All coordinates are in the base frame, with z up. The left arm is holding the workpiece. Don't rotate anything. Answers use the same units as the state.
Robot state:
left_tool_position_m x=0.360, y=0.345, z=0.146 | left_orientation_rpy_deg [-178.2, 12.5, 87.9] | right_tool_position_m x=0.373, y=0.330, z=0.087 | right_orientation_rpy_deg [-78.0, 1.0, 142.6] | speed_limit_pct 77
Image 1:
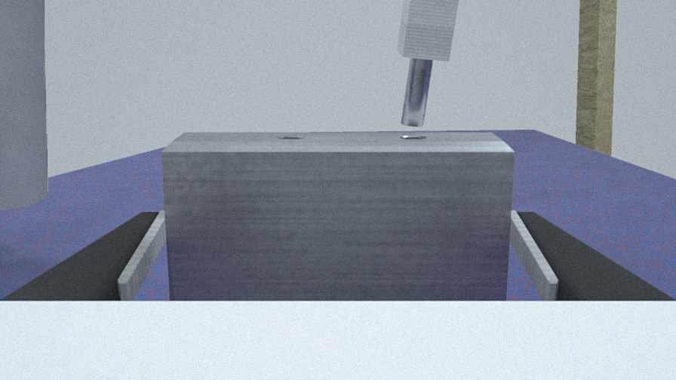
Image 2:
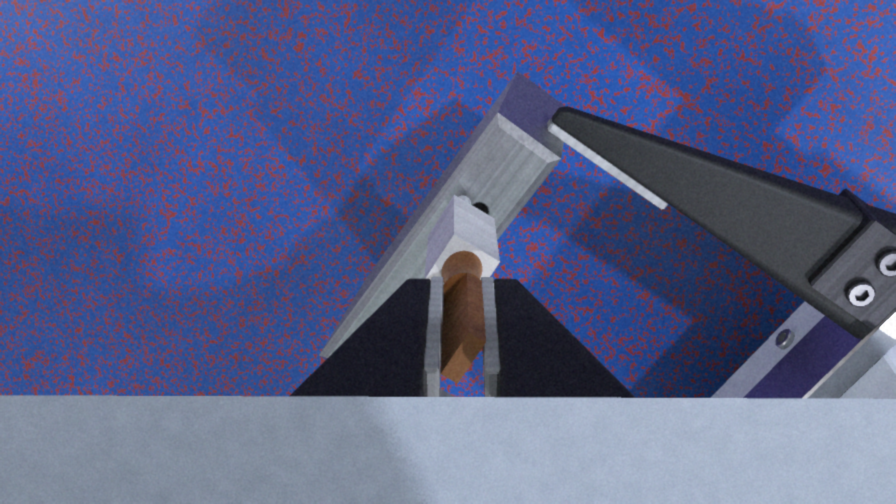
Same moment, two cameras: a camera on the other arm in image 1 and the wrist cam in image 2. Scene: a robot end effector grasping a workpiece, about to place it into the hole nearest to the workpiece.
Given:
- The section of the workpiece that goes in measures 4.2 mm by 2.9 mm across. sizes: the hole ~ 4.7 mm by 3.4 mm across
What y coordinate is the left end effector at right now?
0.345
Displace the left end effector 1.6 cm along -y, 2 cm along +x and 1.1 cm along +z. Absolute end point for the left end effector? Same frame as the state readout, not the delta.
x=0.380, y=0.329, z=0.157
